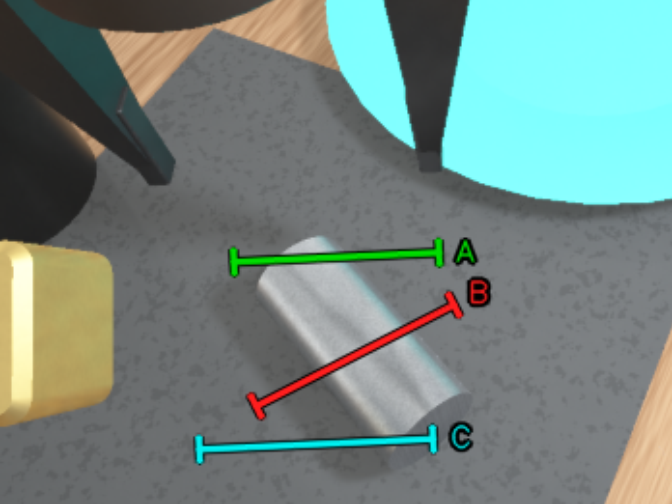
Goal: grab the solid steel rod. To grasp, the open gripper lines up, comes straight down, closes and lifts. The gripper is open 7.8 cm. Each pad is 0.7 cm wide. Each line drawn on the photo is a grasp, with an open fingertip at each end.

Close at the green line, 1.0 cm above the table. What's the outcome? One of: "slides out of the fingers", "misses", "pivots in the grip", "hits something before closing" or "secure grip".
slides out of the fingers
